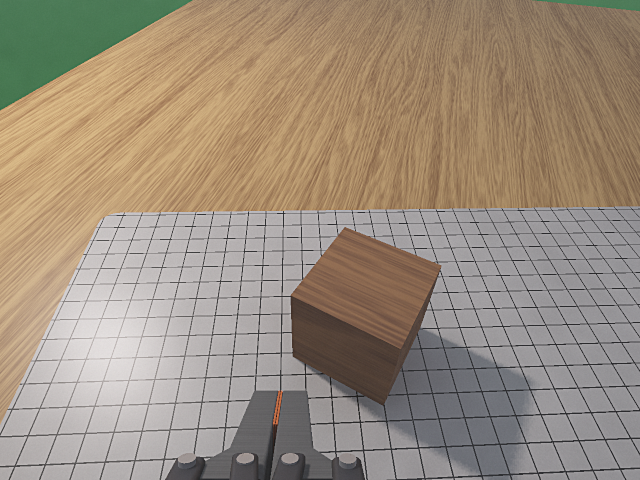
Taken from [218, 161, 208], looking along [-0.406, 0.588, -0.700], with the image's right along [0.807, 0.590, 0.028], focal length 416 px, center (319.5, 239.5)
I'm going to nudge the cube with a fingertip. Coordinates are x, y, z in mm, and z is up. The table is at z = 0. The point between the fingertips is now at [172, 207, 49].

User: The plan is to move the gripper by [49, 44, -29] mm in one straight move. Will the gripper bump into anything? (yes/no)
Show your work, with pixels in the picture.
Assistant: Path of the gripper's tip: [280, 420] to [433, 434]
Height above the table: 49 mm to 20 mm
Nothing is in the way.
Answer: no

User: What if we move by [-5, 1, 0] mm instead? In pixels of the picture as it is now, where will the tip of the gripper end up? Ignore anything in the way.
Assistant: [273, 411]

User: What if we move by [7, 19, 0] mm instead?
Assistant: [325, 393]
